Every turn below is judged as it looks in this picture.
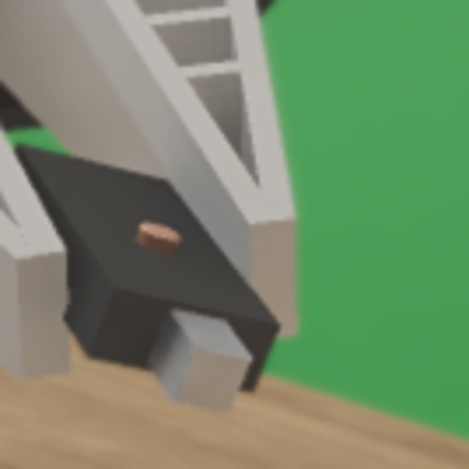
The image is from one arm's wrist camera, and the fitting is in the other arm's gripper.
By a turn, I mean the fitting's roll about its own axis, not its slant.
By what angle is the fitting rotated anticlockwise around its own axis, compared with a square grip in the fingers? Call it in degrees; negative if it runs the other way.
-23
